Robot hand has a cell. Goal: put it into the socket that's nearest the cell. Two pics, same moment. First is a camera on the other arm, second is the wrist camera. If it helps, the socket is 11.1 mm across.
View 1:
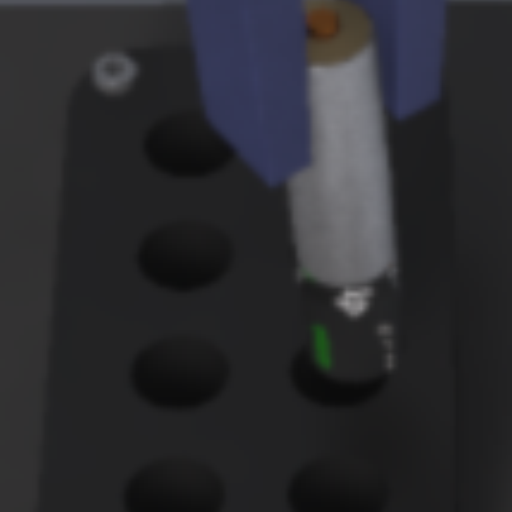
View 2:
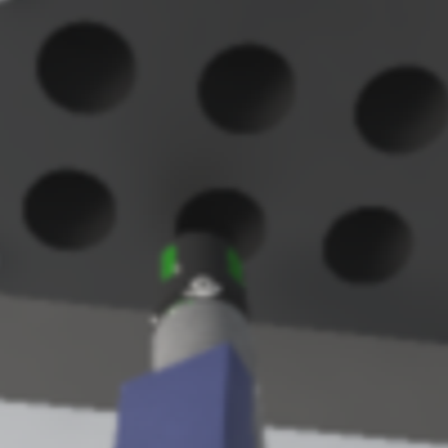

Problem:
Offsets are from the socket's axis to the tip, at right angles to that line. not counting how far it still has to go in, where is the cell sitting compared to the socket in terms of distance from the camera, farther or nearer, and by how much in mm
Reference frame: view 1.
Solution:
nearer, 2.8 mm
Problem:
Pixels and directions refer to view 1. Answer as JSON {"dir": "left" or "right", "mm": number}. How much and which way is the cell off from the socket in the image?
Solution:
{"dir": "right", "mm": 2.1}
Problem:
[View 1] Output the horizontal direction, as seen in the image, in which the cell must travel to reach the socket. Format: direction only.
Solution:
left
